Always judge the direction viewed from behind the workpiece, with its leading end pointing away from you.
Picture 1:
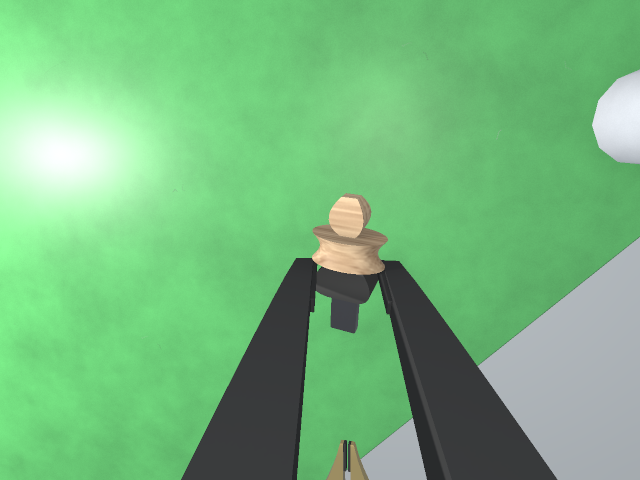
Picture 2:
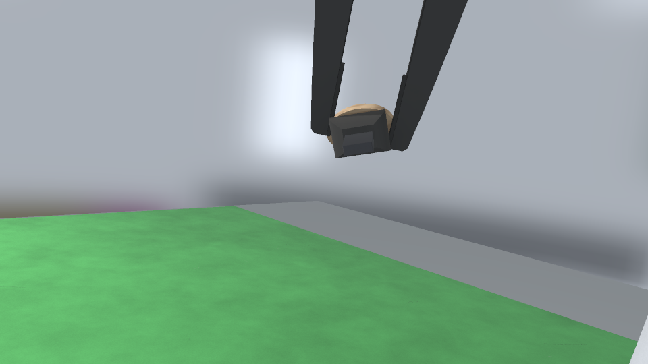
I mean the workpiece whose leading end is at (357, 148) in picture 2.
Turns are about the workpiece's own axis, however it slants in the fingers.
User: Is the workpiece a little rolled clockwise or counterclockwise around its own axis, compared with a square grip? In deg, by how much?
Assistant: 20.6 degrees clockwise
